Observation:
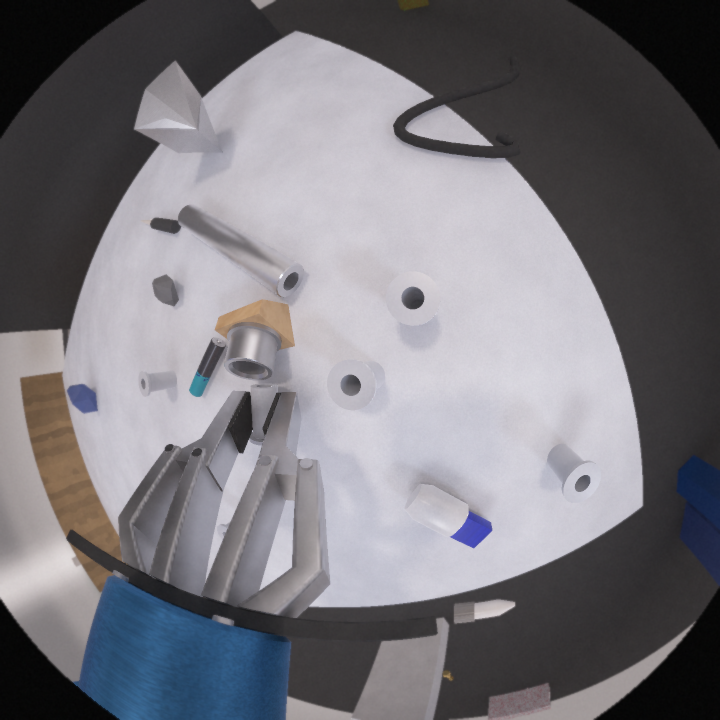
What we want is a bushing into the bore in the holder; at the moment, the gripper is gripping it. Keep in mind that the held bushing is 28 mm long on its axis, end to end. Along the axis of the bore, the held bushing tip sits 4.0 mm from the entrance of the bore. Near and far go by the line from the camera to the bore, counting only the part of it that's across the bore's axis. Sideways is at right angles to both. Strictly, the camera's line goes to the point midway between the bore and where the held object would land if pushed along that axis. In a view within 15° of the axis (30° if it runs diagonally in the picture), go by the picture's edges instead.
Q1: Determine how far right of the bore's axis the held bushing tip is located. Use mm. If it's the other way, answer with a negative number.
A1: 9

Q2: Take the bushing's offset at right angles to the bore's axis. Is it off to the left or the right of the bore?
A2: right

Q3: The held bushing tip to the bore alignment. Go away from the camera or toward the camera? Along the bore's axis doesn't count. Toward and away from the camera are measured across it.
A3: toward

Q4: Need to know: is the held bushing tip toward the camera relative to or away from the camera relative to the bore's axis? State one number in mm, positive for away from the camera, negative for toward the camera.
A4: 6

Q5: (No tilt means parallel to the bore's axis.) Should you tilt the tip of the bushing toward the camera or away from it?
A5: away

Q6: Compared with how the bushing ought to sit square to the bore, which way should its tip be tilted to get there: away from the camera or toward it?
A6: Away from the camera
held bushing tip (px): [264, 385]
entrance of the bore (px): [248, 370]
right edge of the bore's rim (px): [264, 373]
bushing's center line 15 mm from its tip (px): [265, 414]
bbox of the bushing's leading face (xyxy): [250, 383, 278, 388]
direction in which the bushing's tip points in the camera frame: [0.03, -0.99, -0.12]
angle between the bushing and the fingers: 65.6 degrees
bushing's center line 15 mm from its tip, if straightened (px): [260, 414]
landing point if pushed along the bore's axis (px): [265, 378]
